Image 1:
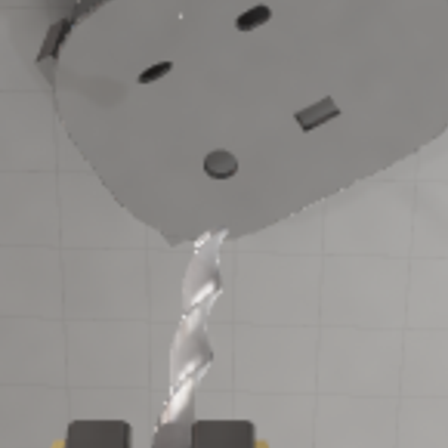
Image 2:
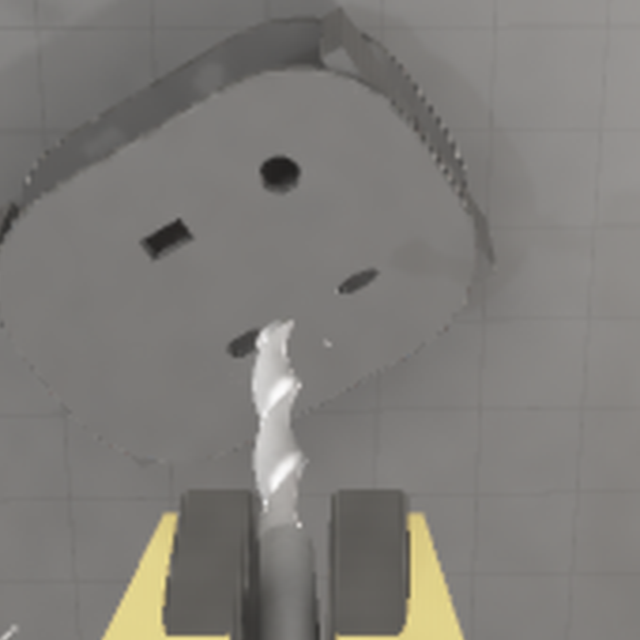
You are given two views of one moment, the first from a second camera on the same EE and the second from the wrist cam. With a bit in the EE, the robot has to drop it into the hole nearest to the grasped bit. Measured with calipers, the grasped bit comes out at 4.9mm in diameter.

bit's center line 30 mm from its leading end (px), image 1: [181, 414]
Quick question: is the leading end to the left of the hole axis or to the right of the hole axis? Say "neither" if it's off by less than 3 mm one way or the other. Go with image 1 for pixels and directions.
neither
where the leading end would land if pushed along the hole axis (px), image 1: [219, 135]
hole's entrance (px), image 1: [220, 164]
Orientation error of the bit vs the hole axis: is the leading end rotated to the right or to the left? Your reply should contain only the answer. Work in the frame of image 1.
right
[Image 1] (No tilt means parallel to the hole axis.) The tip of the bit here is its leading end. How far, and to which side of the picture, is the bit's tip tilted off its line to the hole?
3.3° to the right
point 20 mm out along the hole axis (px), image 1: [214, 243]
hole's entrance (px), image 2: [279, 175]
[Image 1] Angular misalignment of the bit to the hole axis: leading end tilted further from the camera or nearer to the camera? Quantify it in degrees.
nearer, 2.7 degrees
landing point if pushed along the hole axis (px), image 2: [281, 210]
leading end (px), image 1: [211, 237]
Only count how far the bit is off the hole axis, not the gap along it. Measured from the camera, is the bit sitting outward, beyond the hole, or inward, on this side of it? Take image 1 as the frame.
Inward
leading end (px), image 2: [274, 333]
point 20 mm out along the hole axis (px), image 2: [274, 263]
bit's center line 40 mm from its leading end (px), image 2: [287, 604]
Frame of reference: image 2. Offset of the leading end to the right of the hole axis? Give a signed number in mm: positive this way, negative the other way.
0.5
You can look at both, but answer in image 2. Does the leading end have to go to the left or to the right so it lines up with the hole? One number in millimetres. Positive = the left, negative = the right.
0.5
